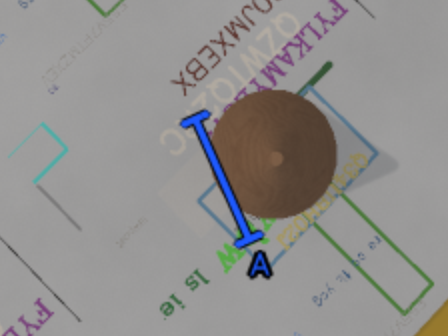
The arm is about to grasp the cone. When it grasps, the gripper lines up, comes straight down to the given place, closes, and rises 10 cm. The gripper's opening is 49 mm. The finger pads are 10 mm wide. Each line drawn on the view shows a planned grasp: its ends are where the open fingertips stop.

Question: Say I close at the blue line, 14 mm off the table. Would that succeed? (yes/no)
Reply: no
